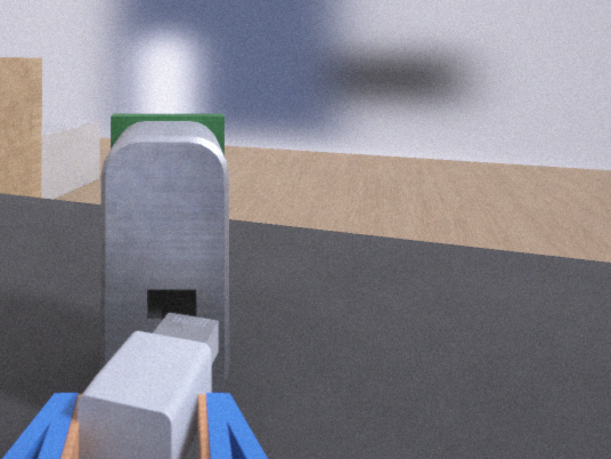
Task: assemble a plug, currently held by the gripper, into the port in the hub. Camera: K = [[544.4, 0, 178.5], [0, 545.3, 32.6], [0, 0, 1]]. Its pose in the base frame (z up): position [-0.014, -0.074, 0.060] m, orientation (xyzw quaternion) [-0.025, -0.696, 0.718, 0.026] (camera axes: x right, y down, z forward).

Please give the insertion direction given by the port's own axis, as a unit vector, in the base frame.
[-0.07, -1.00, 0.00]

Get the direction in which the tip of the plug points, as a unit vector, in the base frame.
[-0.39, -0.92, -0.03]

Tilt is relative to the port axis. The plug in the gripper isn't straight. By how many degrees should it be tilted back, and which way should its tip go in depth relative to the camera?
2°, tip toward the camera

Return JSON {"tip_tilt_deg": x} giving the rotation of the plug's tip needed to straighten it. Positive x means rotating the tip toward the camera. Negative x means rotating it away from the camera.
{"tip_tilt_deg": 2}

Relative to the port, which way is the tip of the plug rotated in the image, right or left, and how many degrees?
Right, 19 degrees

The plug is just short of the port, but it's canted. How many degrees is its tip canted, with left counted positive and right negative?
-19°

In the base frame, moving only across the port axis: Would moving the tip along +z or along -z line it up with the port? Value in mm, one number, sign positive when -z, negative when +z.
-1.1

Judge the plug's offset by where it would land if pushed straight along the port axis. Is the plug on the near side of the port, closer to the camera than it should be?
No

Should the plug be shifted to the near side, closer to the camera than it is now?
Yes
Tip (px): (193, 331)
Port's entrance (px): (171, 303)
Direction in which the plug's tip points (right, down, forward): [0.32, 0.06, 0.95]
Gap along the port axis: 10.6 mm
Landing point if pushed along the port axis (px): (192, 308)
